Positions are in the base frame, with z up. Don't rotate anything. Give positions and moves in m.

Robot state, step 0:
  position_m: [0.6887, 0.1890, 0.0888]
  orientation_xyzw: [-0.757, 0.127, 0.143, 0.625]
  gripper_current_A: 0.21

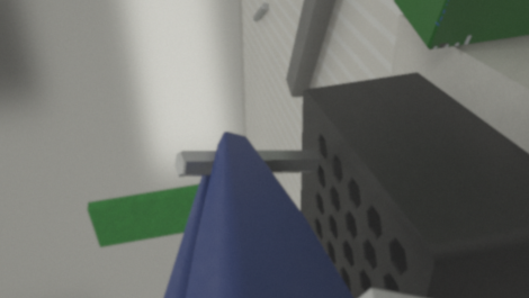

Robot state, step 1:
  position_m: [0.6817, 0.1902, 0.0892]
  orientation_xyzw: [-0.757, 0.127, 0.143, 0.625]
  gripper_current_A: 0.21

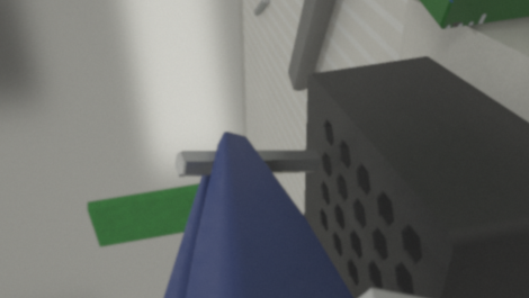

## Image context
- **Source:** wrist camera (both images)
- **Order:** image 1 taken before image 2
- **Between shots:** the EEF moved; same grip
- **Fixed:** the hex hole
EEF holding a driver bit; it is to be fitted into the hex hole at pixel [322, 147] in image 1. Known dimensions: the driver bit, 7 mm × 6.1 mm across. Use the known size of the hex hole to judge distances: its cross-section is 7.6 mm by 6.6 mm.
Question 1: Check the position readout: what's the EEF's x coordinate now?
0.6817 m
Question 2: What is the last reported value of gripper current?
0.21 A
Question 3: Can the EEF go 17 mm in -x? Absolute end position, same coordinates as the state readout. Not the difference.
[0.6647, 0.1902, 0.0892]
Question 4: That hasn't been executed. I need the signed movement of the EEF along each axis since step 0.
[-0.0070, 0.0012, 0.0004]
